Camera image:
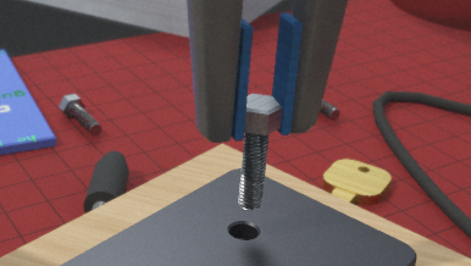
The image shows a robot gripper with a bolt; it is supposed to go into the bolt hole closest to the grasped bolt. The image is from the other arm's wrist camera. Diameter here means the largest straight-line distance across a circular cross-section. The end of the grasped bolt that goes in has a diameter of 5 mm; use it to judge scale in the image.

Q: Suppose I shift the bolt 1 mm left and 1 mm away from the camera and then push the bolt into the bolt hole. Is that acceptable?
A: Yes. It's already straight, so go ahead.
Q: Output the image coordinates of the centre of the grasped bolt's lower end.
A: [250, 205]
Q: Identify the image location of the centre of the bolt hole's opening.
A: [243, 230]
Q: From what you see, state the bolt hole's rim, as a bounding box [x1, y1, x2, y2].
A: [229, 222, 258, 238]
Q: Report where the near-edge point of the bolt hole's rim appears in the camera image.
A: [243, 238]
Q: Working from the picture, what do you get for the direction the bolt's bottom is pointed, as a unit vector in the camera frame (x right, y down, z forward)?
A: [-0.04, 0.91, 0.41]
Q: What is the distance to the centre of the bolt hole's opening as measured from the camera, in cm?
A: 16.9 cm
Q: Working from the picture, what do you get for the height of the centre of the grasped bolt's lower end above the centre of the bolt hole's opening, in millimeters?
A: 7
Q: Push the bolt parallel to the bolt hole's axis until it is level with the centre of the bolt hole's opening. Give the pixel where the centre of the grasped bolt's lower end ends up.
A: [247, 233]
